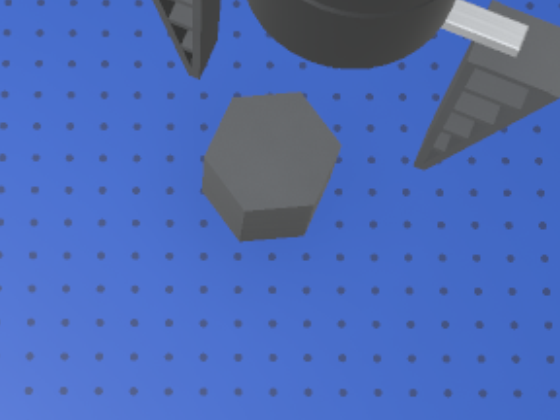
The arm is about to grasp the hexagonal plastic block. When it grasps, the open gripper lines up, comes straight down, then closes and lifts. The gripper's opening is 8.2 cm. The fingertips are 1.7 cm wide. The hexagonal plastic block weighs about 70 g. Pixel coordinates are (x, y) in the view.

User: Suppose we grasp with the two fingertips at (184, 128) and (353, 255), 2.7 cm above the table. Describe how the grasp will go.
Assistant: It's held firmly, and lifts cleanly.
